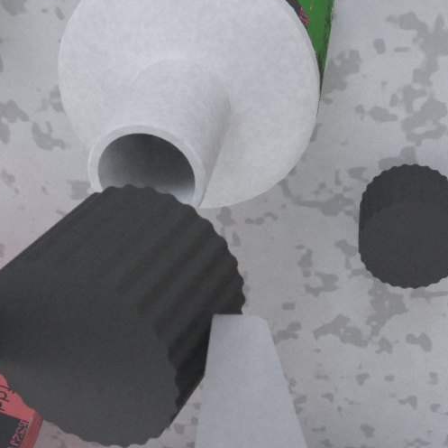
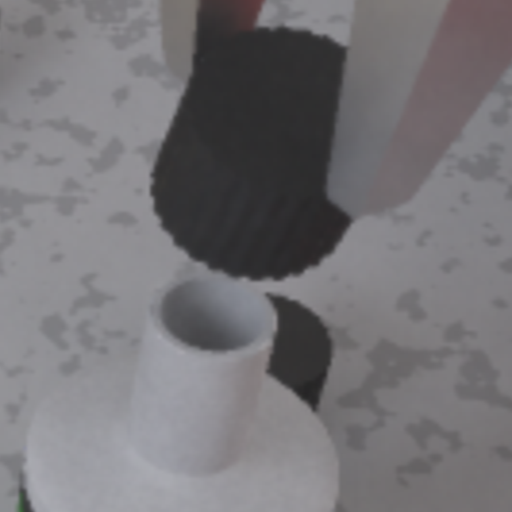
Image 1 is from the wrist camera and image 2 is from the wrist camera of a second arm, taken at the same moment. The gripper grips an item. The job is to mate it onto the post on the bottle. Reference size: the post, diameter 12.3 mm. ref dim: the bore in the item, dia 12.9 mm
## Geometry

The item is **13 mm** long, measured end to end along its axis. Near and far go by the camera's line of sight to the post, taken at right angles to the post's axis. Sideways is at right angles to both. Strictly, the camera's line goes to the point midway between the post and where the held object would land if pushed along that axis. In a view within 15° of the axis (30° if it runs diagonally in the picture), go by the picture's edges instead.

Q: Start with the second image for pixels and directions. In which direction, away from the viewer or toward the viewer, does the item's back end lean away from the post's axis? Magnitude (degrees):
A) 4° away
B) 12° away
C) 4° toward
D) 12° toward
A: D

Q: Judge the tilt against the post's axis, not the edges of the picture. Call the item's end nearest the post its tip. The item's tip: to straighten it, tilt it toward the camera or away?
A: Toward, by 12°.

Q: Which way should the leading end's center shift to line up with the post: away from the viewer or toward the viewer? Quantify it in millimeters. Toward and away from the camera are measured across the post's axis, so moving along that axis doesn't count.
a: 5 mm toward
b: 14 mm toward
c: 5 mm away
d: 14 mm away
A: a

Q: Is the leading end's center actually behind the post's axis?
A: Yes
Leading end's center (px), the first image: [153, 274]
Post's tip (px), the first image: [146, 178]
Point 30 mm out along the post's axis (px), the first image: [48, 381]
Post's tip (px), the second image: [212, 314]
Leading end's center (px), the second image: [248, 197]
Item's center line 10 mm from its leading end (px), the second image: [281, 132]
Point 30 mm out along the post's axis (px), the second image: [268, 60]
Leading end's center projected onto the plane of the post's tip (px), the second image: [229, 282]
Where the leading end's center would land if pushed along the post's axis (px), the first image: [177, 214]
